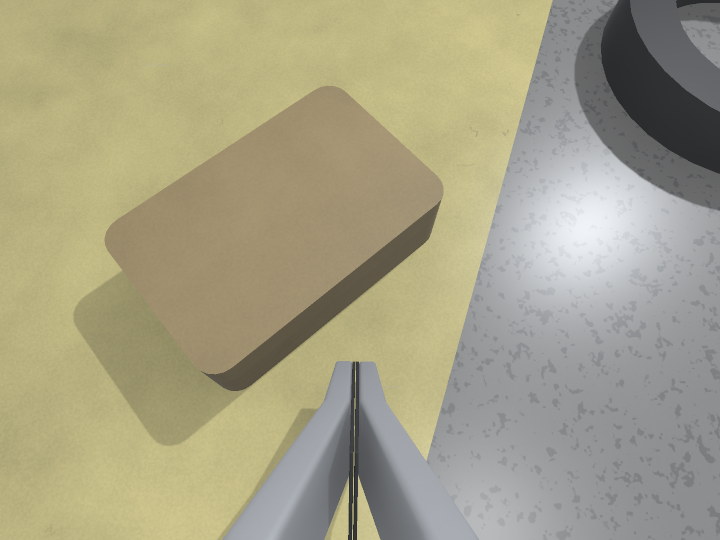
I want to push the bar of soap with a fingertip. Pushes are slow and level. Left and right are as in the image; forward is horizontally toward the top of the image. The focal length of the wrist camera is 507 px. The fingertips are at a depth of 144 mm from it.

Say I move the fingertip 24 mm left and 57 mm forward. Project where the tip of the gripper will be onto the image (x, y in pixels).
(283, 219)

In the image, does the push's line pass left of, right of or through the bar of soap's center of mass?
Through it

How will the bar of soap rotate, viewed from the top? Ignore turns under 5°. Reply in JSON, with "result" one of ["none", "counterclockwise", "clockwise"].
{"result": "none"}

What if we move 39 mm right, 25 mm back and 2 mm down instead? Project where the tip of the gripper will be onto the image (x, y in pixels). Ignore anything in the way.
(501, 494)

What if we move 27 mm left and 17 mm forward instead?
(265, 338)
